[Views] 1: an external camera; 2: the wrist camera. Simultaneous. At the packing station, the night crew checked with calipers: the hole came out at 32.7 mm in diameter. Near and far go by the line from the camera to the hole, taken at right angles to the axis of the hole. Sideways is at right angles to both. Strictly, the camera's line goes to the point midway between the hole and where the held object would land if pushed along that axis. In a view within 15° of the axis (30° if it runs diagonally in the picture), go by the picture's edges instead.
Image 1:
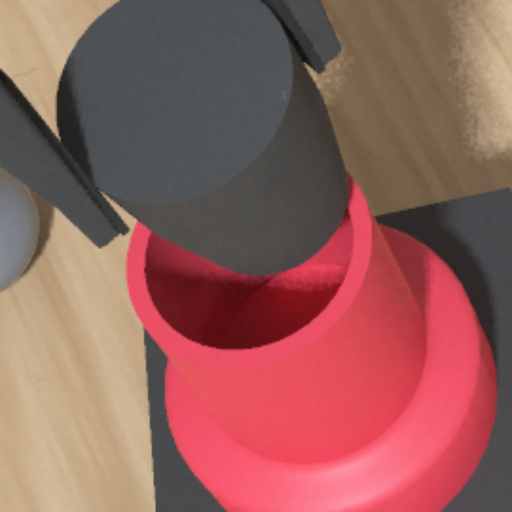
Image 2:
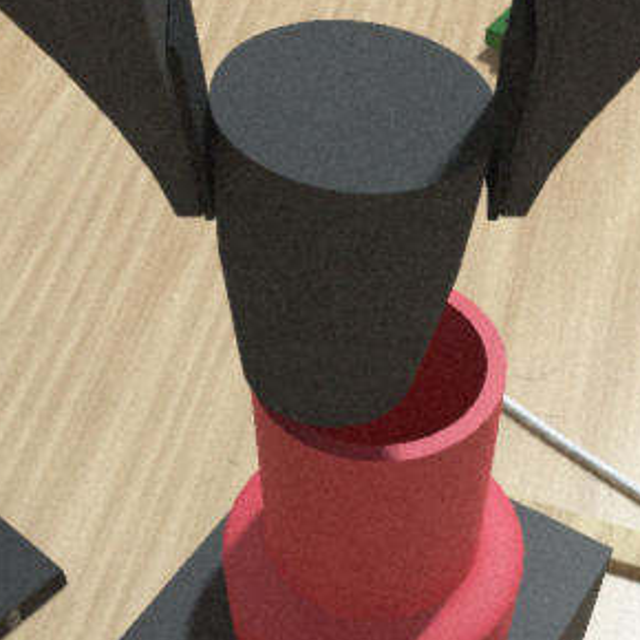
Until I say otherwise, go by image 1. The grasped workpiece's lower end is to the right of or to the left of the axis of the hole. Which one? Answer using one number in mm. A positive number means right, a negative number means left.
+6.6
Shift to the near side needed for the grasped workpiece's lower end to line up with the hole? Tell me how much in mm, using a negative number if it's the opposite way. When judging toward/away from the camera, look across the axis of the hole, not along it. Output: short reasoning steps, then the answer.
Image 1: lower end at (269, 197), hole at (248, 249)
Image 2: lower end at (327, 361), hole at (377, 359)
Let g be the gap along the axis, d the offset away from image 1's camera, and s the offset to the right in image 1
s ≈ 6.6 mm
In image 1 it looks 5.2 mm out along the axis: 0.48 g + 0.88 d - 0.02 s = 5.2
In image 2 it looks -0.4 mm out along the axis: 0.68 g - 0.73 d + 0.11 s = -0.4
Solving: g = 3.1 mm, d = 4.4 mm
Answer: +4.4
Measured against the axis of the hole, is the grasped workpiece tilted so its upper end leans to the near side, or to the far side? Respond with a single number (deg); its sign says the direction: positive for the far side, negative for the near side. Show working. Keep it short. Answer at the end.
Lower end at (269, 197)
30 mm back along its center line: (205, 124)
If it were straight, that would be at (216, 108)
The difference has a component of 7.4 px to the near side
At about 5.94 px/mm, that's 7.4 / 5.94 = 1.2 mm
Its upper end leans asin(1.2 / 30) = 2° that way, so its lower end points to the far side
Answer: -2
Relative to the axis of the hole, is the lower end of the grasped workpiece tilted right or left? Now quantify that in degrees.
5° right
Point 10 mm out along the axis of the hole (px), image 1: (231, 222)
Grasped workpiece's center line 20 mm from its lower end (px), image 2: (339, 254)
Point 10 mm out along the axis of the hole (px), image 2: (379, 311)
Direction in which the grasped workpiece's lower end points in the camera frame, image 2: [-0.09, 0.60, 0.80]
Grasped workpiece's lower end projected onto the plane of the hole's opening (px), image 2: (328, 375)
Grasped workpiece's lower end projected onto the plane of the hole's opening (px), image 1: (273, 206)
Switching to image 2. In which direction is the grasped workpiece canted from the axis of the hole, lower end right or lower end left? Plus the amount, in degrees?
5° left
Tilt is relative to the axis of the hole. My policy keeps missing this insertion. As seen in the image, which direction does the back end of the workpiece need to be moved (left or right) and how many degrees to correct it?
Left, 5 degrees
